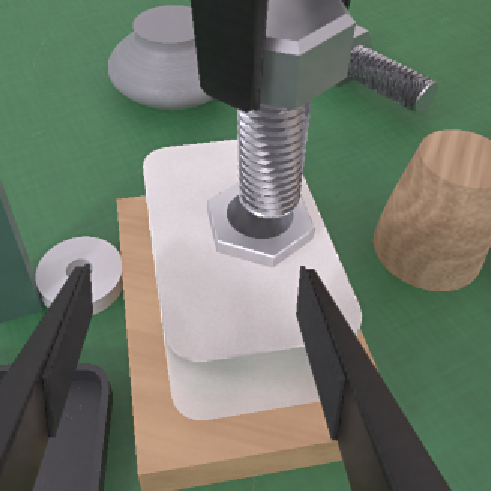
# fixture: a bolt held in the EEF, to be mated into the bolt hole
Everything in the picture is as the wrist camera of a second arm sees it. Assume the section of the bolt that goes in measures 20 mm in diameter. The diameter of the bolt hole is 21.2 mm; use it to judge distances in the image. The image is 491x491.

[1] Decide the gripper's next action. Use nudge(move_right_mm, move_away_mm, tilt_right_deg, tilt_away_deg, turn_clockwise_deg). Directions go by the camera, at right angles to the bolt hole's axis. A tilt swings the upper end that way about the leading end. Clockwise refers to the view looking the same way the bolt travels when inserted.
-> nudge(-2.4, -4.6, 2, 4, 0)
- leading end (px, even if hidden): [269, 196]
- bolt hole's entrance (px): [259, 213]
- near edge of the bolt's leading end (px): [267, 218]
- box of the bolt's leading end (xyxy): [241, 175, 297, 218]
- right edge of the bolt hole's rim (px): [293, 217]
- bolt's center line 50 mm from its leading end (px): [275, 66]
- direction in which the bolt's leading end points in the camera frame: [0.06, 0.67, 0.74]
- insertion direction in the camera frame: [0.01, 0.72, 0.70]
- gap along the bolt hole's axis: 0.0036 m
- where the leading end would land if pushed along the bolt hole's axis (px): [268, 204]
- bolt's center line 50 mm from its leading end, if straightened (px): [284, 59]
